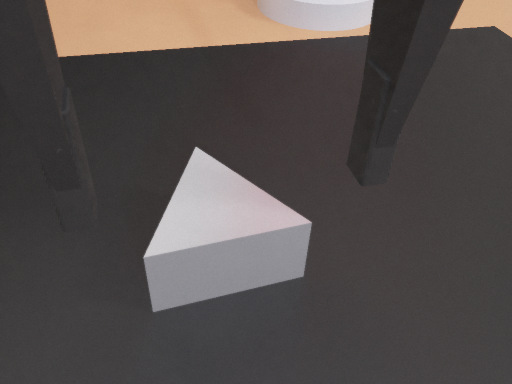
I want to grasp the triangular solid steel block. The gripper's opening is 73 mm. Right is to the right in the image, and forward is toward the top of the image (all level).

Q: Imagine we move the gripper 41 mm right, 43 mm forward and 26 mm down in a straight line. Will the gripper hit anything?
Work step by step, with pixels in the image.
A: Path of the gripper's tip: (232, 193) to (344, 173)
Height above the table: 41 mm to 14 mm
After 37 mm, a finger hits the triangular solid steel block at (191, 185).
Answer: Yes
